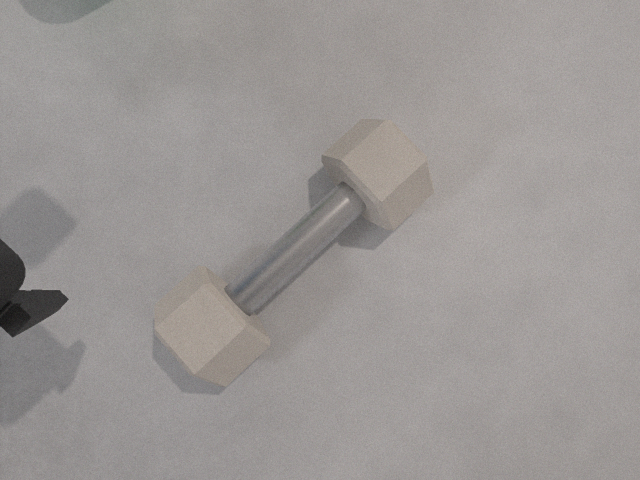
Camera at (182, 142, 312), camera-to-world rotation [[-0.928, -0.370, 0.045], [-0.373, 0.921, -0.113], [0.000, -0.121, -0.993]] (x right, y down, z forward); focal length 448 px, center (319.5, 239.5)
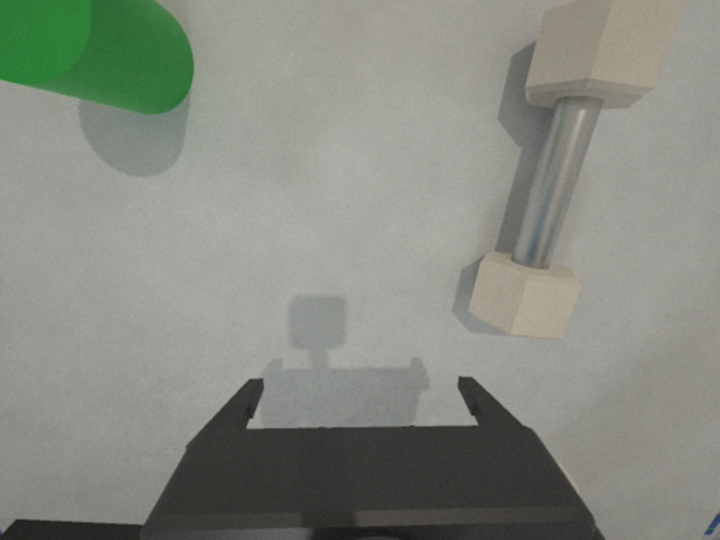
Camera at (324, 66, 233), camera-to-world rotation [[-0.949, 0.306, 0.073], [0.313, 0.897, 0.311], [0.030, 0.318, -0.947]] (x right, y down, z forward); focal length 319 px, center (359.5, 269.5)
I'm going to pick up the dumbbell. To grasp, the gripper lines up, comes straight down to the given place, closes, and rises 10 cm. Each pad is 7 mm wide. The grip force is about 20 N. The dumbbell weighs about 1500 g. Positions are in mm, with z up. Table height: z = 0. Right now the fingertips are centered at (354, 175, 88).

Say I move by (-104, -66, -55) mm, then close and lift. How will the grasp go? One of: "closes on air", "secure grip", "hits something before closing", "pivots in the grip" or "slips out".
hits something before closing

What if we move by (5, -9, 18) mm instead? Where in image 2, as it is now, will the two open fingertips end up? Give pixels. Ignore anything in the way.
(236, 395) and (455, 393)

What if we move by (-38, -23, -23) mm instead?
(319, 306) and (499, 306)

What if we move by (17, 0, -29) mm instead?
(251, 360) and (417, 358)

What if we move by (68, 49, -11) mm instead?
(200, 462) and (366, 459)
